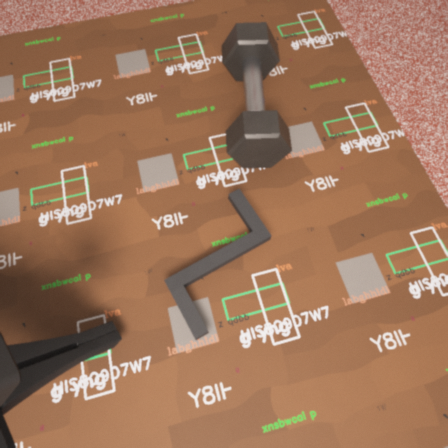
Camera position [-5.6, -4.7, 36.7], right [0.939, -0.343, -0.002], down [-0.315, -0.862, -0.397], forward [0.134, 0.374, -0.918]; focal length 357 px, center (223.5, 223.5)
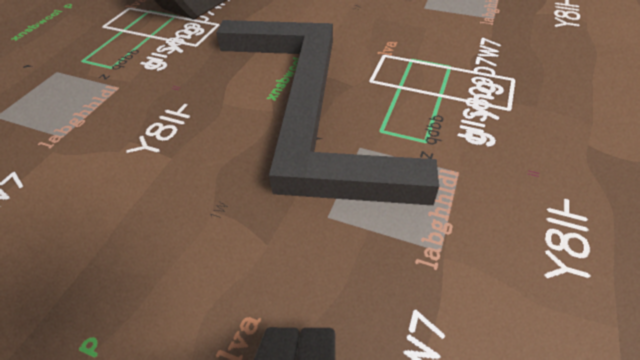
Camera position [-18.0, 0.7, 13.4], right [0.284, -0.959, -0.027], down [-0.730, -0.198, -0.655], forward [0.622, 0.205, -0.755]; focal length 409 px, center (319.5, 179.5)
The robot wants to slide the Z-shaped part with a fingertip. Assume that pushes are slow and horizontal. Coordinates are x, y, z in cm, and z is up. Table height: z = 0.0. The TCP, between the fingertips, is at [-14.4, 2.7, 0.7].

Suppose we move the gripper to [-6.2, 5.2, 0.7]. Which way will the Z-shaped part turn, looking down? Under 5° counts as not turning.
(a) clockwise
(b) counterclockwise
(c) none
c
